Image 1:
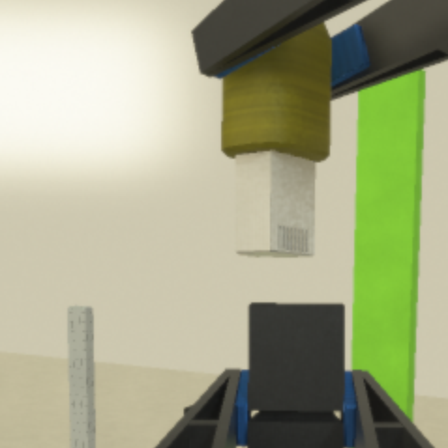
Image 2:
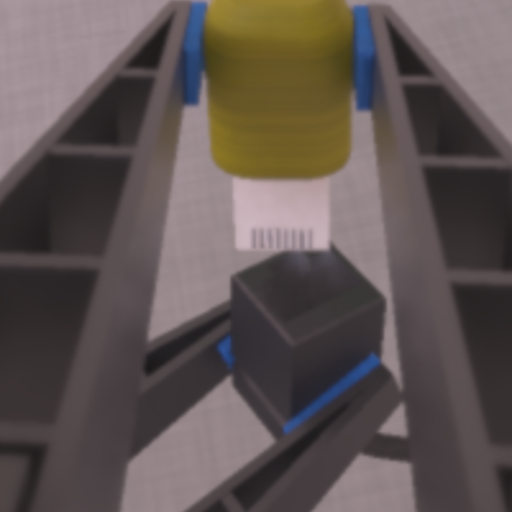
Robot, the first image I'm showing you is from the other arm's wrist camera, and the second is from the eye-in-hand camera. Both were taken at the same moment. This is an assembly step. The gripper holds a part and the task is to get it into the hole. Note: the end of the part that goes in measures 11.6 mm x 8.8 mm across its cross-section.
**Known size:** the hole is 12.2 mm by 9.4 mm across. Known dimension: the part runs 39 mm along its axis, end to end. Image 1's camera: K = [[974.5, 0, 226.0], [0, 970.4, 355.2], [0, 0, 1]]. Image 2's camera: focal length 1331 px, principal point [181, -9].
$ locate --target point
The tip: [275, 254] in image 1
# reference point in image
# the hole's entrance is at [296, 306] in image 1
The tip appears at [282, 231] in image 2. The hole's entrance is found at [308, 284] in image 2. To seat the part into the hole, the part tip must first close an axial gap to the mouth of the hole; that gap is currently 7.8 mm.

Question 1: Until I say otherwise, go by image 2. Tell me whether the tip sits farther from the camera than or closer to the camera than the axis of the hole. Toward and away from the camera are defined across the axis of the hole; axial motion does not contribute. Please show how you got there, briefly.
Image 2: tip at [282, 231], hole at [308, 284]
Image 1: tip at [275, 254], hole at [296, 306]
Let g be the gap along the axis, d the offset away from image 2's camera, and s the offset to the right in image 2
s ≈ -3.5 mm
In image 2 it looks 6.4 mm out along the axis: 0.68 g + 0.73 d + 0.01 s = 6.4
In image 1 it looks 7.9 mm out along the axis: 1.0 g - 0.04 d - 0.05 s = 7.9
Solving: g = 7.8 mm, d = 1.6 mm
=> Farther
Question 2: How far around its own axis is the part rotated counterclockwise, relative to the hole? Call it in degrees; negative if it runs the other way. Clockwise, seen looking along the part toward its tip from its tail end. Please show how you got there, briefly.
Across its tip, its midline runs from [237, 231] to [328, 232]
Matched to the hole, that would run from [244, 250] to [319, 213]
So it's rolled about 35° clockwise
=> -35
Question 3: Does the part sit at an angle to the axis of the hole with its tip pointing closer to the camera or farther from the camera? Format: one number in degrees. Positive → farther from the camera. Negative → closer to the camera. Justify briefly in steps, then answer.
Tip at [282, 231]
30 mm back along its center line: [278, 47]
If it were straight, that would be at [287, 43]
The difference has a component of 4.0 px closer to the camera
At about 5.24 px/mm, that's 4.0 / 5.24 = 0.8 mm
Its tail end leans asin(0.8 / 30) = 2° that way, so its tip points farther from the camera
=> 2
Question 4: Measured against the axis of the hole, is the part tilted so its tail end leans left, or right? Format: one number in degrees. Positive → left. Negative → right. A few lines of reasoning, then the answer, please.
Tip at [282, 231]
30 mm back along its center line: [278, 47]
If it were straight, that would be at [287, 43]
The difference has a component of 9.1 px left
At about 8.73 px/mm, that's 9.1 / 8.73 = 1.0 mm
Its tail end leans asin(1.0 / 30) = 2° that way, so its tip points right
=> 2
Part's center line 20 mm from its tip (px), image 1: [276, 124]
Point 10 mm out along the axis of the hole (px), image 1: [297, 242]
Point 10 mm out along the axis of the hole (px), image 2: [310, 229]
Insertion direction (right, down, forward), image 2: [0.02, 0.82, 0.57]
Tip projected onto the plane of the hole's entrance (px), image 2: [281, 274]
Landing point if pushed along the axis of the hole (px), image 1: [274, 305]
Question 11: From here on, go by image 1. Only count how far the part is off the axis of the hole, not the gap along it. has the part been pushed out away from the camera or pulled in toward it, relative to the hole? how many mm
pulled in toward the camera, 1.8 mm
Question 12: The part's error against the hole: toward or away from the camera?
Toward
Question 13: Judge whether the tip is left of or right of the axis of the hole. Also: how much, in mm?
3.4 mm left
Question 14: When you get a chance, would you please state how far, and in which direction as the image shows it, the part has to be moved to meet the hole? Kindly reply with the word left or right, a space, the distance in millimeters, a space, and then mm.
right 3.4 mm
